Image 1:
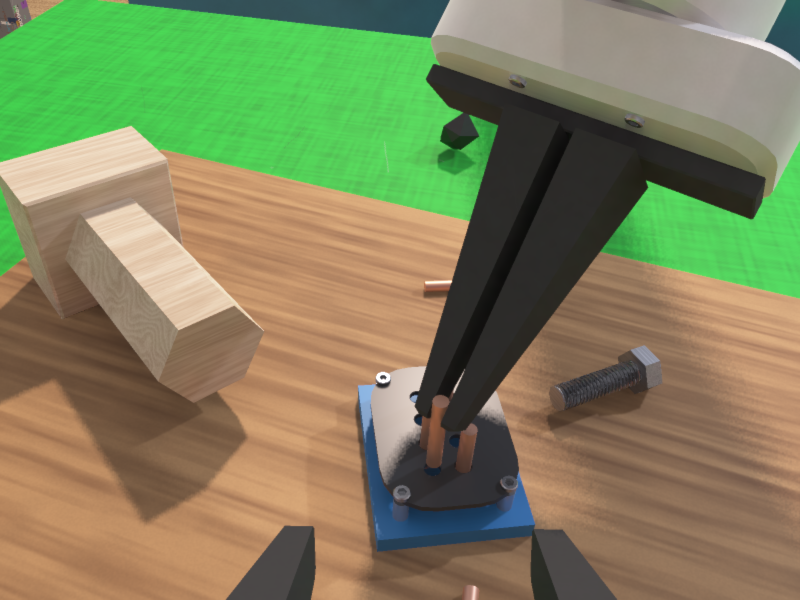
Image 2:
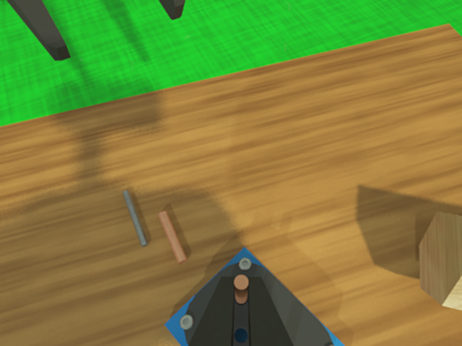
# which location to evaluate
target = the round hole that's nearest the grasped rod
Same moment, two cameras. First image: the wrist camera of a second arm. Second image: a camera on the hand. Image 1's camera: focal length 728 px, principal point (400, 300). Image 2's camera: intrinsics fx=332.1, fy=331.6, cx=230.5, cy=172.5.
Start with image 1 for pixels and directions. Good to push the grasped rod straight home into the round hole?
Yes. It's lined up and straight, so guide it straight in.
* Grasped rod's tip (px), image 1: (433, 461)
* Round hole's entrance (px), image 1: (432, 468)
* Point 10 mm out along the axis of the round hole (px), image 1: (434, 448)
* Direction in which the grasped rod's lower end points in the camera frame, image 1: [-0.04, 0.75, 0.66]
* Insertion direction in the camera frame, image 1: [-0.04, 0.76, 0.65]
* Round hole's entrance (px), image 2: (241, 297)
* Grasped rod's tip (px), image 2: (241, 297)
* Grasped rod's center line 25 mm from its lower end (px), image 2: (241, 284)
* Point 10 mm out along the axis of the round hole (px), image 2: (241, 293)
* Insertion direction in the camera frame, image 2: [0.02, 0.50, 0.87]
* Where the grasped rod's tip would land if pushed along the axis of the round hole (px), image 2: (241, 298)
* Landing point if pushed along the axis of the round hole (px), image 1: (432, 467)
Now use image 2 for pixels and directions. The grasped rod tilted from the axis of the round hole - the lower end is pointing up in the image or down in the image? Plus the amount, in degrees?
0°
